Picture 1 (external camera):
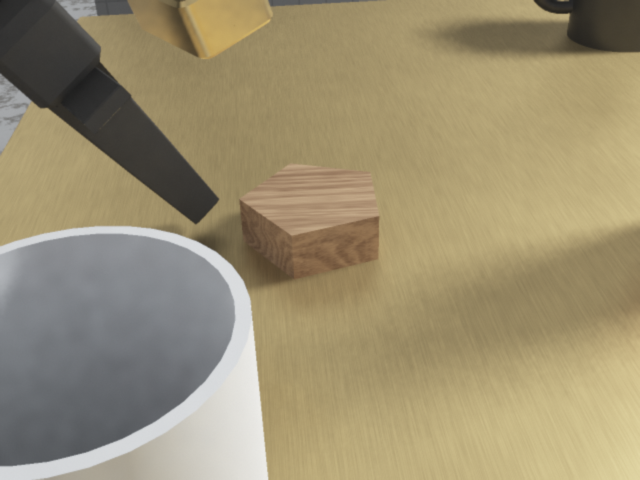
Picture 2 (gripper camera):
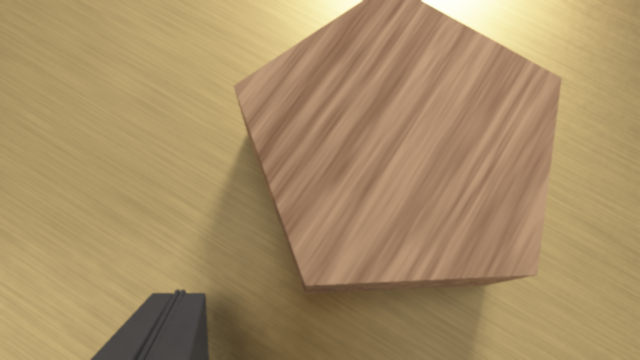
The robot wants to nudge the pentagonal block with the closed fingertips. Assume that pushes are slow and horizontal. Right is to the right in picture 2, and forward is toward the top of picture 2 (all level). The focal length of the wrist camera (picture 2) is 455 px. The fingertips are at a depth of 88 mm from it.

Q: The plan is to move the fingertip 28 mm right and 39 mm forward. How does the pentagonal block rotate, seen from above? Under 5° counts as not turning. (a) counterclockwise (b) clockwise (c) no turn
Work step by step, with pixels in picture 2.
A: The push goes from [183, 327] to [326, 140].
In picture 2, it goes mostly up.
The center of mass is at [394, 152]. Projected to the push's height, it's at [392, 157].
The push's line passes left of the center of mass.
Pushing up, left of the center of mass, turns it clockwise.
Answer: b

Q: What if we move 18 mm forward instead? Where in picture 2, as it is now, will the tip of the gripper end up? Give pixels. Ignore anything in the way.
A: [191, 237]
